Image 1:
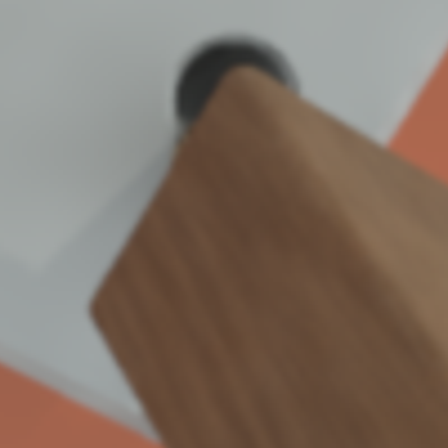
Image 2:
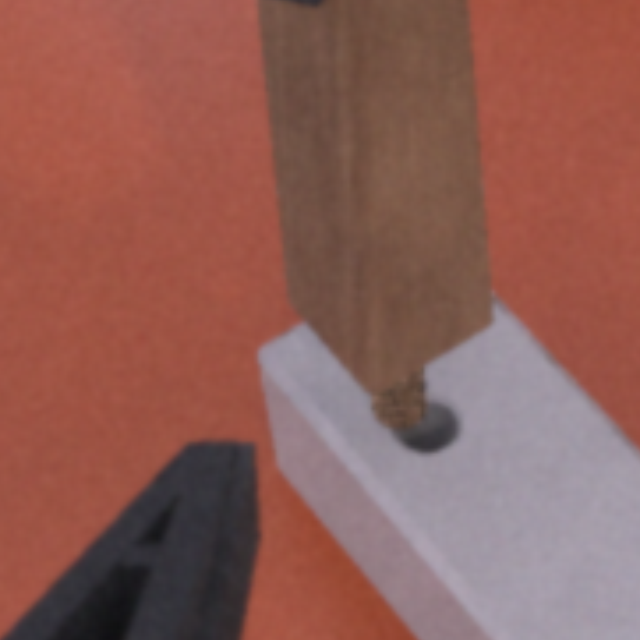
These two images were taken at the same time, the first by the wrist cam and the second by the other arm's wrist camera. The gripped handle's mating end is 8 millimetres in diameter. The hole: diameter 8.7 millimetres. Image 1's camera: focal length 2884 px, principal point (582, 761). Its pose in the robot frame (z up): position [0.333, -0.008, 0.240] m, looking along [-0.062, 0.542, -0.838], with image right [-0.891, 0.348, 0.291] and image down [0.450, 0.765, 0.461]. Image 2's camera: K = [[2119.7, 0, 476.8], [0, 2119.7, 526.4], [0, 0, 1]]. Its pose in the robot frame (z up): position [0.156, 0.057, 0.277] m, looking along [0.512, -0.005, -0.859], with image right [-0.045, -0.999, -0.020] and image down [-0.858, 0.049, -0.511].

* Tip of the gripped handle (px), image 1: (221, 163)
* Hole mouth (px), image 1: (233, 102)
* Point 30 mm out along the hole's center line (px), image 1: (320, 226)
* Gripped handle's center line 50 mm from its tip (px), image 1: (376, 402)
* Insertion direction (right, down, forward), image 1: [-0.29, -0.46, 0.84]
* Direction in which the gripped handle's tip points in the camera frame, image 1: [-0.29, -0.46, 0.84]
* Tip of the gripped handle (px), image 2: (399, 407)
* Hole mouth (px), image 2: (426, 423)
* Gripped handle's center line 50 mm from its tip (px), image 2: (378, 174)
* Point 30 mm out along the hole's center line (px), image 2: (417, 293)
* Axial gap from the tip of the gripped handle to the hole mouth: 0.2 mm
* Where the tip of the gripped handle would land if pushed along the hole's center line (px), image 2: (399, 408)
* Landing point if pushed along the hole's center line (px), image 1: (221, 163)

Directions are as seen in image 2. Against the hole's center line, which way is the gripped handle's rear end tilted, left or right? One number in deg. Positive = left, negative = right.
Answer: 0

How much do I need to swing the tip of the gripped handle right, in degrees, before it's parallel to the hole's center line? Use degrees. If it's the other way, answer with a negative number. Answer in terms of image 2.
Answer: 0

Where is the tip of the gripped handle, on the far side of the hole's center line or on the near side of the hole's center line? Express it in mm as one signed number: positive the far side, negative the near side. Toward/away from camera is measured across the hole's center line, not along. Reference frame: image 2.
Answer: 2.9

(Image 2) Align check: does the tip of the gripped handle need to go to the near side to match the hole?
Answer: Yes

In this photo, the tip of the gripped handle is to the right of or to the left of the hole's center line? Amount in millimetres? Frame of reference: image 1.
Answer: Left, 1.2 mm

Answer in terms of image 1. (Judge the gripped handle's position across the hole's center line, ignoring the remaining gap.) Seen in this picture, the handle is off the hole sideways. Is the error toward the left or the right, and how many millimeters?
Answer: Toward the left, 1.2 mm
